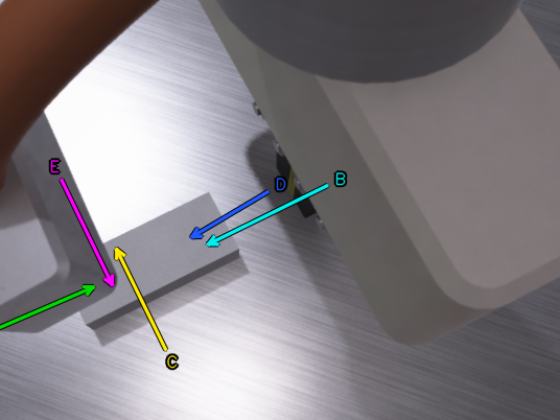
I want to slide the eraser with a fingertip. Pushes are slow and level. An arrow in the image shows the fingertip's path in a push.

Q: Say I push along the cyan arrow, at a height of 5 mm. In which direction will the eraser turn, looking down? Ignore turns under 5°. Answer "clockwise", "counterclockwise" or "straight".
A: straight
